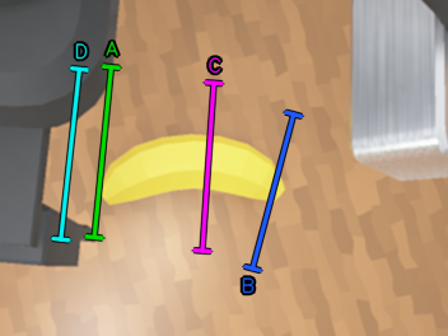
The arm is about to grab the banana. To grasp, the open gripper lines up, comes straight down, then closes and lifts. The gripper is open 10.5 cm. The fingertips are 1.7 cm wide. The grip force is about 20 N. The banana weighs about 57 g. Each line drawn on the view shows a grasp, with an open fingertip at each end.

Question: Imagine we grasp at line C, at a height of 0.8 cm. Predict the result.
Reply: It's held firmly, and lifts cleanly.
